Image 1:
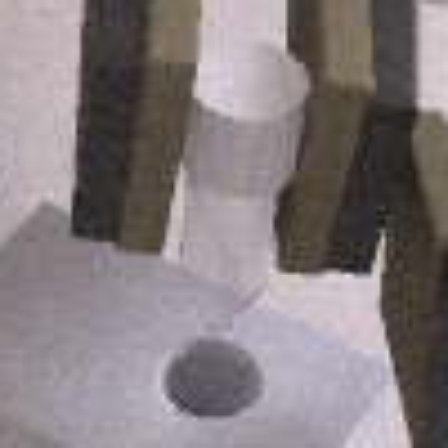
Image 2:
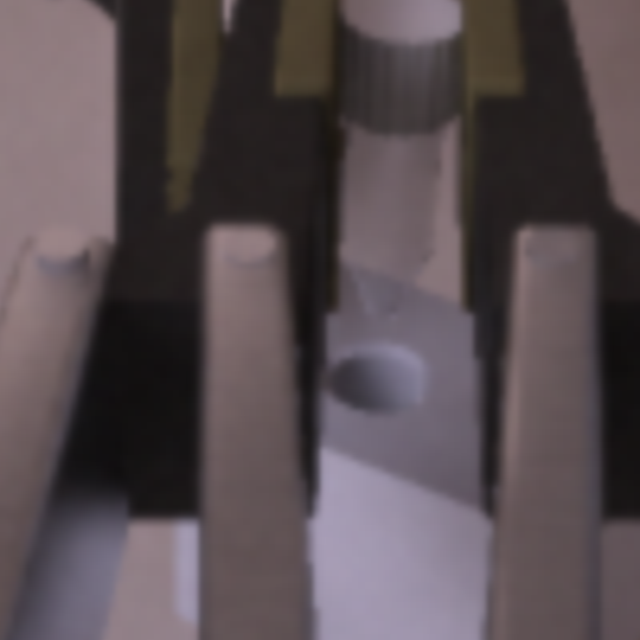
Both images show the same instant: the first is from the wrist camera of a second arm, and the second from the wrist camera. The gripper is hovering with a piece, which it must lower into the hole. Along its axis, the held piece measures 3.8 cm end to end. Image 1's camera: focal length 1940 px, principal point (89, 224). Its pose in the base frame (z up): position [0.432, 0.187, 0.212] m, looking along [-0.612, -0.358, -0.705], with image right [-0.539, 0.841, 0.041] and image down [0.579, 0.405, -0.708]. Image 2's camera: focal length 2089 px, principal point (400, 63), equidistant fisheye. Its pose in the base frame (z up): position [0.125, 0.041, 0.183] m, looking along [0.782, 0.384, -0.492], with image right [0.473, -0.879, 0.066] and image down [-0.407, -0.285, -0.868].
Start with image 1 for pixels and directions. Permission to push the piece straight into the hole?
Yes. It's lined up and straight, so push it straight in.
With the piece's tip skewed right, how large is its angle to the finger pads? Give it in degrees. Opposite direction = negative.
3.8
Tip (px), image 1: (215, 326)
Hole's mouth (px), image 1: (209, 378)
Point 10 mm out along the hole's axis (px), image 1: (216, 322)
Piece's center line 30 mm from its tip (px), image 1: (240, 134)
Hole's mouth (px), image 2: (376, 376)
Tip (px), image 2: (381, 312)
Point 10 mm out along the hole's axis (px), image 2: (381, 305)
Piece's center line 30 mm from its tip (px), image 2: (398, 78)
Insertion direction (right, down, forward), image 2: [-0.07, 0.87, 0.49]
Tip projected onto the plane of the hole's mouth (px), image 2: (376, 377)
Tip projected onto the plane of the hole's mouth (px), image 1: (209, 377)
